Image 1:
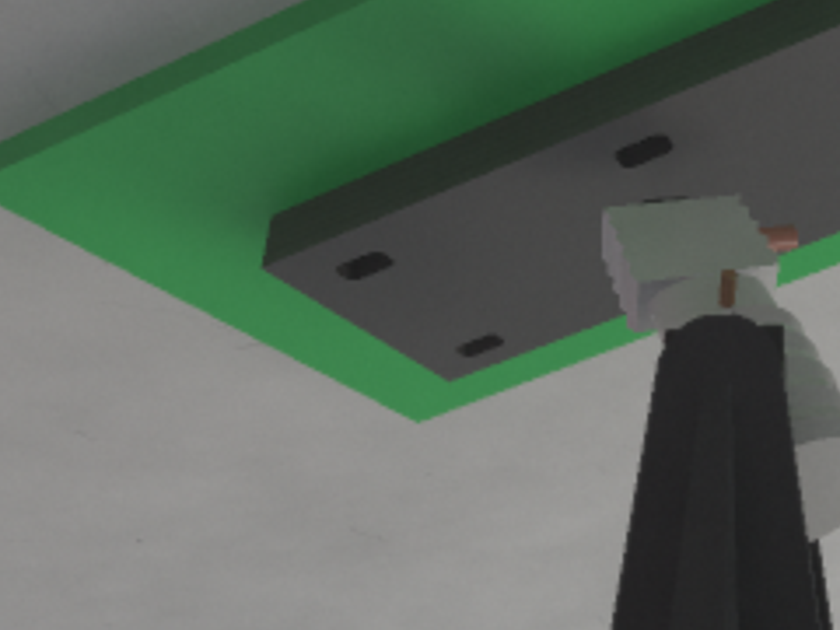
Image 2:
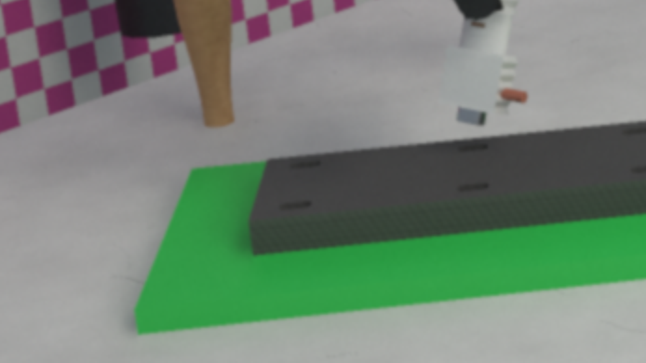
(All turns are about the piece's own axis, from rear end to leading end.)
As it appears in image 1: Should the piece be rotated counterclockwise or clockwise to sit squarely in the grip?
counterclockwise
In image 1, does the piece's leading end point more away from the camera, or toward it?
away
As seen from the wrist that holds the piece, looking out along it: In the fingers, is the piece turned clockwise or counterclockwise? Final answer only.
clockwise
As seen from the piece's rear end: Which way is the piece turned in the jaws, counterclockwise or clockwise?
clockwise
